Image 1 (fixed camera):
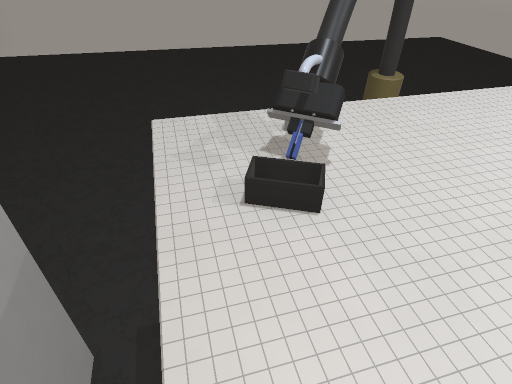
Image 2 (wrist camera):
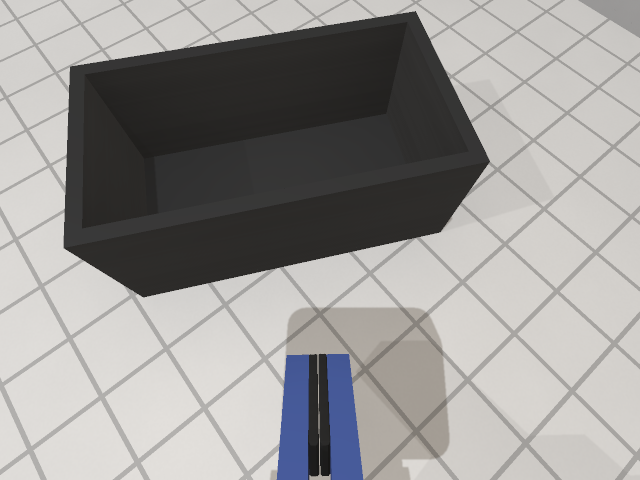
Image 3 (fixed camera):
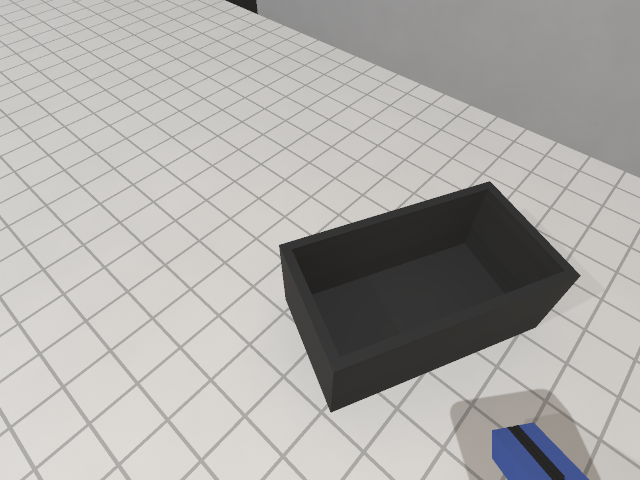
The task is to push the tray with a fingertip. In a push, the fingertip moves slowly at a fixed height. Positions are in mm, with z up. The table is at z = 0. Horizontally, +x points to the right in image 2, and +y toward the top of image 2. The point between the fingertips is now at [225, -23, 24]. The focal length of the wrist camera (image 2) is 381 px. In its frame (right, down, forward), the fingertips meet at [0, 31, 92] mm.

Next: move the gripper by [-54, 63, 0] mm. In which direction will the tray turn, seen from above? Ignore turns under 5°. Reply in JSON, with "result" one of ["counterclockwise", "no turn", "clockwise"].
{"result": "clockwise"}

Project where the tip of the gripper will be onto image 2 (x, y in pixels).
[144, 154]

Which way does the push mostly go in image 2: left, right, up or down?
up

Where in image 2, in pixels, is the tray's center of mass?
[276, 166]

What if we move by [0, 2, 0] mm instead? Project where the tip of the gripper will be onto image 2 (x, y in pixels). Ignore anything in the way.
[318, 362]
